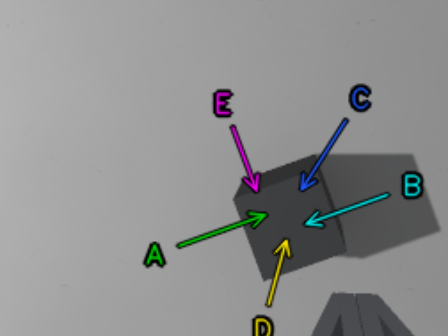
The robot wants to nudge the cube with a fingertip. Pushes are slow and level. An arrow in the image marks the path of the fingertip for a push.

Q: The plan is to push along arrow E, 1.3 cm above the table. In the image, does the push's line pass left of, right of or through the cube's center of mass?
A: Left of it

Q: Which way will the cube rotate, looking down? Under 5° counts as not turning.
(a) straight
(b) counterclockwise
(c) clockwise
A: b
